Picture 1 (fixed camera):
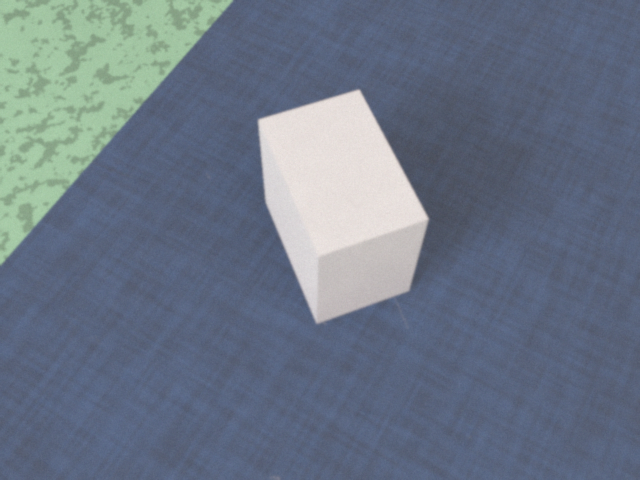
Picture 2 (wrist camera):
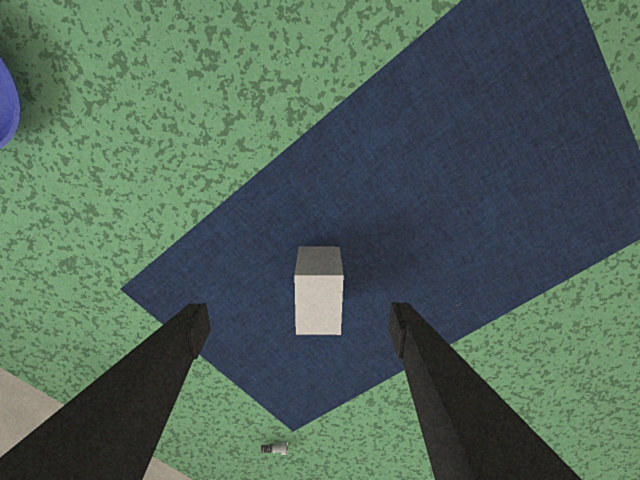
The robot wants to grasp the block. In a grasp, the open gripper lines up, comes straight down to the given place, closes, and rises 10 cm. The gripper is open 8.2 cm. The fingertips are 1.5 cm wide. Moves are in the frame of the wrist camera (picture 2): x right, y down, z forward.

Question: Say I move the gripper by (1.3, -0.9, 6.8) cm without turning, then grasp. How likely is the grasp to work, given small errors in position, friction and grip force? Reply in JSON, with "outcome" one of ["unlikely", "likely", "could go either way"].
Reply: {"outcome": "could go either way"}
